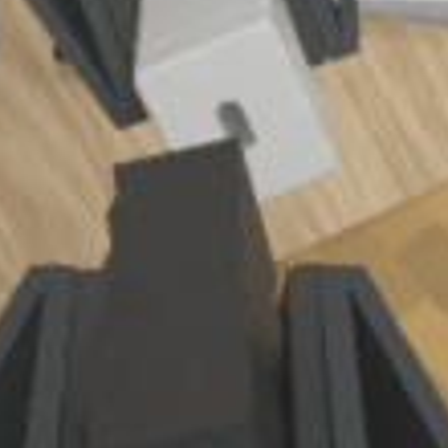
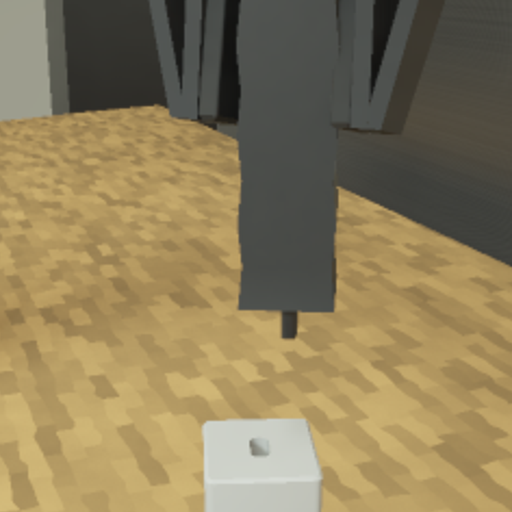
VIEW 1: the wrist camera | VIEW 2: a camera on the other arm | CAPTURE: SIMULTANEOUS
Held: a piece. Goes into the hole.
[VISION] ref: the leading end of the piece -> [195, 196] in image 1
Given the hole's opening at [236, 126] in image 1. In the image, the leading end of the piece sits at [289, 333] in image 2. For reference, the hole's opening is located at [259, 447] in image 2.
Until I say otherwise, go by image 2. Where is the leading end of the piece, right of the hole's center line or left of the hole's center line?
right
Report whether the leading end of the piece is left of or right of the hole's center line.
right
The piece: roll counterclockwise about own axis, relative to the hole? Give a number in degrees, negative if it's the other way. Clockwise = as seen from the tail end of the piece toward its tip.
-9
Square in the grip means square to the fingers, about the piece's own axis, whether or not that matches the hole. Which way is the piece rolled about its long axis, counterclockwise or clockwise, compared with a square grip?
counterclockwise
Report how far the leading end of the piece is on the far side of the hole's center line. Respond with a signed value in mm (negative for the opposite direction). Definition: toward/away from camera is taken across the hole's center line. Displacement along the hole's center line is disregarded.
-1.1
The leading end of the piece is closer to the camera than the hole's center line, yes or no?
yes
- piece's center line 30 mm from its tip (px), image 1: [195, 387]
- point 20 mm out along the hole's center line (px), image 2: [260, 283]
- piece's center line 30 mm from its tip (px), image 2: [291, 57]
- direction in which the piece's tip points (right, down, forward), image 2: [0.00, 0.97, 0.26]
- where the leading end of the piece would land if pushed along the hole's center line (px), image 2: [287, 451]
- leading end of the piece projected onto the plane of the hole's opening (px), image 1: [196, 126]
